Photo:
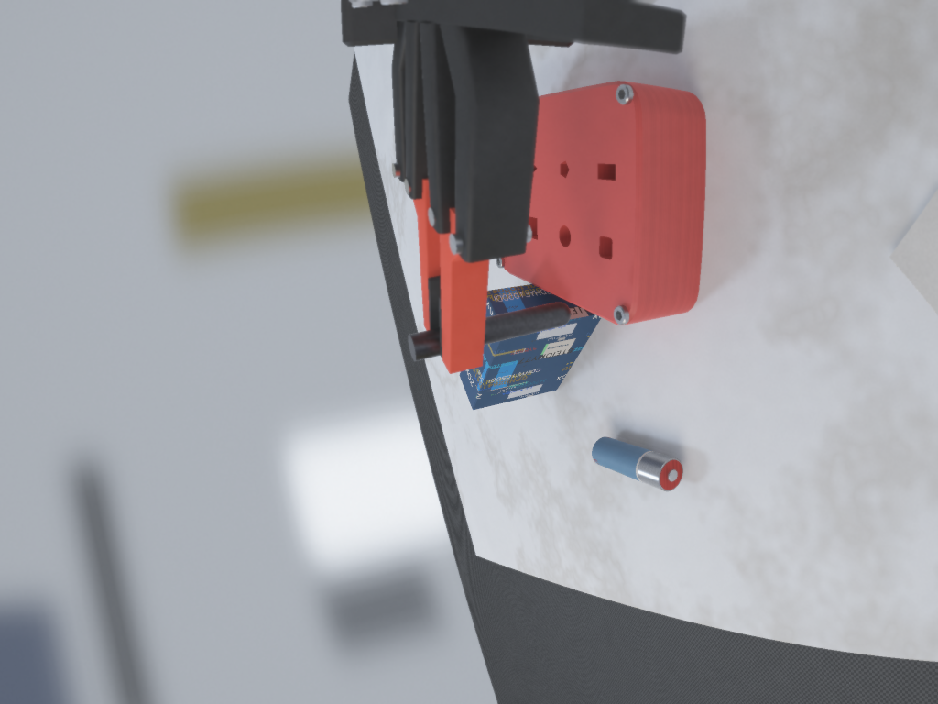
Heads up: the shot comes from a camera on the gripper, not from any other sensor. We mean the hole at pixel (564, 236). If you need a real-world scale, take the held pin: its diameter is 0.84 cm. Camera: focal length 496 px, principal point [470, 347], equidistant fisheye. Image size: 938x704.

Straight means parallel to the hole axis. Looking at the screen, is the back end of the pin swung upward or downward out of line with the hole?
downward

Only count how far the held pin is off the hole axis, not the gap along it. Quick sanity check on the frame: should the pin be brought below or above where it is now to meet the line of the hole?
Above

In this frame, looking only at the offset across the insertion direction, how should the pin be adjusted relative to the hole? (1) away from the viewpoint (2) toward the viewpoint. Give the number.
1

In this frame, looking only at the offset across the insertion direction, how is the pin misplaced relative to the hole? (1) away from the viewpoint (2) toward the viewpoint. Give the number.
2

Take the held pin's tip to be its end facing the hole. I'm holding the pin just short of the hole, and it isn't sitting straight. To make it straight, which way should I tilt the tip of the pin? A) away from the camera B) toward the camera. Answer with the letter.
A

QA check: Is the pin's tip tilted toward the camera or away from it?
The tip is tilted 2° toward the camera.

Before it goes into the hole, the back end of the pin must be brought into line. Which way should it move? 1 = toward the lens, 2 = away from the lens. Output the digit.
1
